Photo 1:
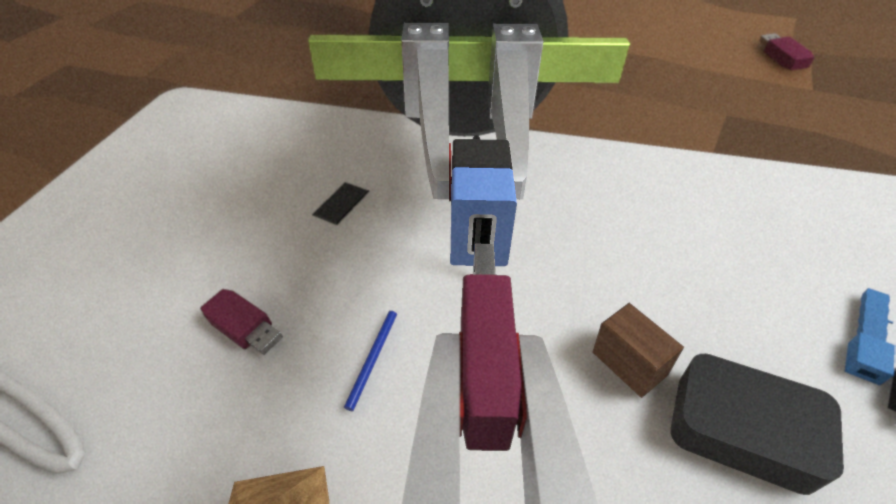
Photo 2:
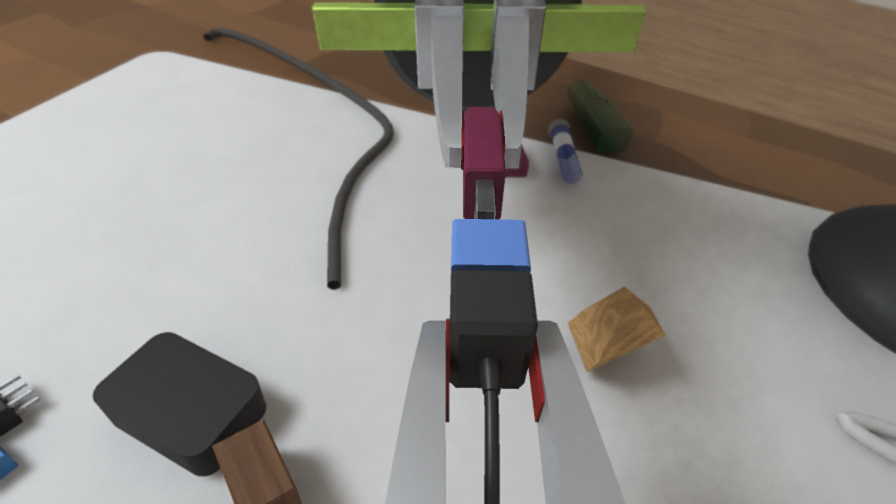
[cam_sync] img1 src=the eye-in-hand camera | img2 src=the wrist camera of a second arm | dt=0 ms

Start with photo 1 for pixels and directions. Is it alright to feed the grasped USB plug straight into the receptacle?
Yes. It's lined up and straight, so guide it straight in.
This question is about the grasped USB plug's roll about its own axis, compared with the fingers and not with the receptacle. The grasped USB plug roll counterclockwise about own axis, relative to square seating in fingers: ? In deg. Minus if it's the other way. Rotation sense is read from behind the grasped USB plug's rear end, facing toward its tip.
0
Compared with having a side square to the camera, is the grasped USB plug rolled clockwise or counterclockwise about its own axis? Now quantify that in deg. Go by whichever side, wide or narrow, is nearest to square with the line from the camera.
clockwise, 5°
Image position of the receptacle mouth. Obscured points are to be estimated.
(481, 235)
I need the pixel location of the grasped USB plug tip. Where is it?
(482, 260)
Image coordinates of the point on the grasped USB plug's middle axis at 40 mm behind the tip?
(489, 415)
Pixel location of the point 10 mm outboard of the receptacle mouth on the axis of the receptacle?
(482, 263)
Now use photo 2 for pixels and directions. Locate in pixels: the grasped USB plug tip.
(484, 229)
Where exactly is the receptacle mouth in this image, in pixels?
(485, 256)
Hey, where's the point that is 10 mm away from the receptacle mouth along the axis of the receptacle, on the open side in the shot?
(484, 226)
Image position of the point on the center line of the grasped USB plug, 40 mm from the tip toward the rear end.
(481, 135)
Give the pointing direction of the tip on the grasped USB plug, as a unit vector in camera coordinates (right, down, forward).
[-0.02, 0.73, -0.68]
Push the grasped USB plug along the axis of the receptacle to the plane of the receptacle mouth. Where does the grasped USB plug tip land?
(485, 256)
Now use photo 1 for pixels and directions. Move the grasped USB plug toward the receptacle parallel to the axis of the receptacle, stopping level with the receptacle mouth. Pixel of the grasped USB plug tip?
(481, 235)
